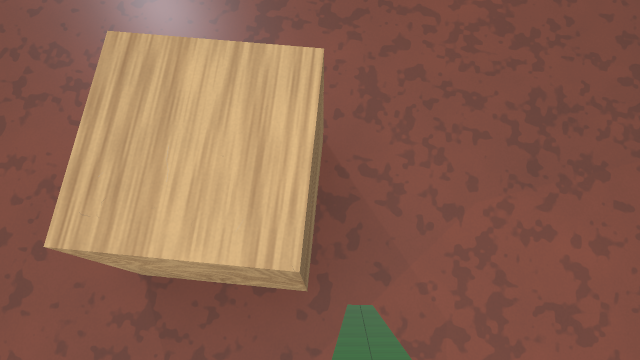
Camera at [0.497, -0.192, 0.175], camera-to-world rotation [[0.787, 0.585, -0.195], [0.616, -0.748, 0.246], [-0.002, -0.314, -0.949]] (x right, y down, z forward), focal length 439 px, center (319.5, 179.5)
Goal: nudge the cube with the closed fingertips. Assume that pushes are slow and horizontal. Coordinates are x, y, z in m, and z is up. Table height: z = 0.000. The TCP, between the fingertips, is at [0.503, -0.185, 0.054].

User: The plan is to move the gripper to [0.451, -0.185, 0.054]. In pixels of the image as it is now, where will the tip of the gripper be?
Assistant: [210, 200]

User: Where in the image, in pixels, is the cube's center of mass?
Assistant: [220, 178]

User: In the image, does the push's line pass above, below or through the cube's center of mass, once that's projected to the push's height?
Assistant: Below it

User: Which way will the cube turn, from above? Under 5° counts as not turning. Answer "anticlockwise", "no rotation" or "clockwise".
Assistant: clockwise

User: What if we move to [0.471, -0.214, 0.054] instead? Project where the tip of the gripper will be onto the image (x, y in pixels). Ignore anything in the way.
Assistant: [190, 331]

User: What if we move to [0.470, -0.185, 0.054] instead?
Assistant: [261, 239]

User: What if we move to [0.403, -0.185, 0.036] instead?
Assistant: [121, 131]

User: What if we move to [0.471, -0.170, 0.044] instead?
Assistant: [300, 212]

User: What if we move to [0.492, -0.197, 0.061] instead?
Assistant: [295, 330]
